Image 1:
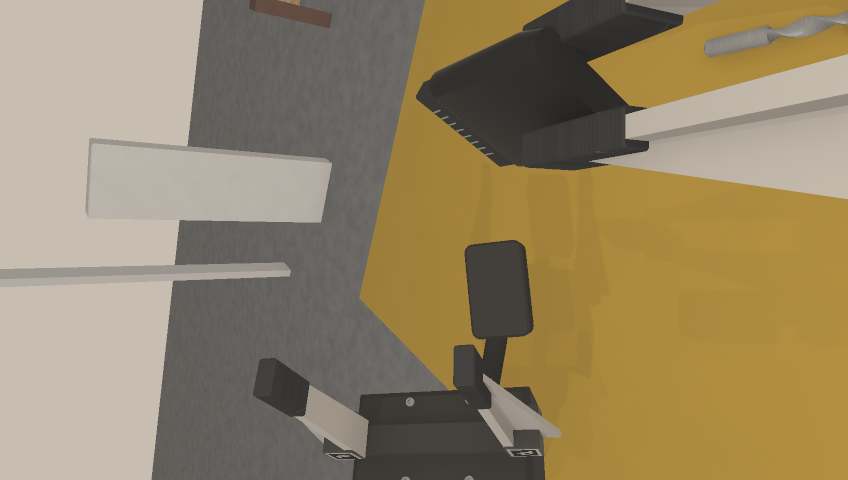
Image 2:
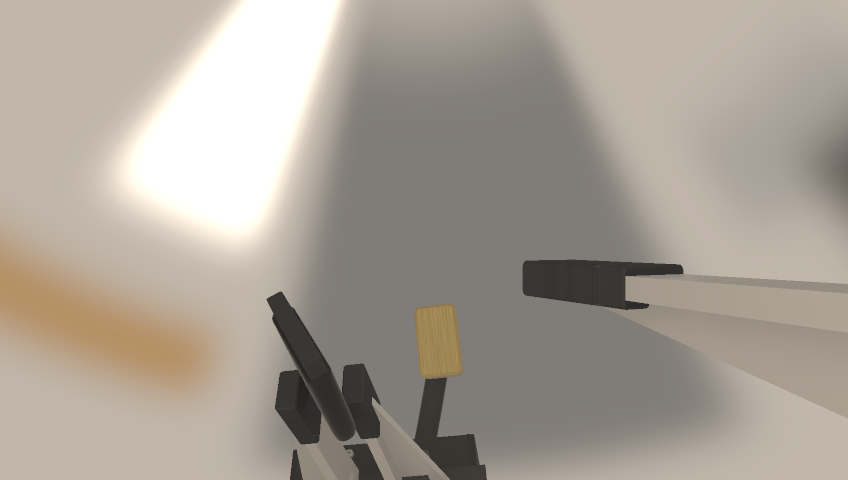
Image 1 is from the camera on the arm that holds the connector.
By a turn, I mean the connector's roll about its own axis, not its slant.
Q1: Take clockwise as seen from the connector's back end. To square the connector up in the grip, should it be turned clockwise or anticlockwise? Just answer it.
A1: anticlockwise
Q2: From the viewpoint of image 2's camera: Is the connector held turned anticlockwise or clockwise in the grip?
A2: anticlockwise
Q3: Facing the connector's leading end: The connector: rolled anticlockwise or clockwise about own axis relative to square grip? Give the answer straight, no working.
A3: anticlockwise
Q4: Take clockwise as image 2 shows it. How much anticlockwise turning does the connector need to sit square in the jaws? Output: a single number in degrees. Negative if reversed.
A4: -31
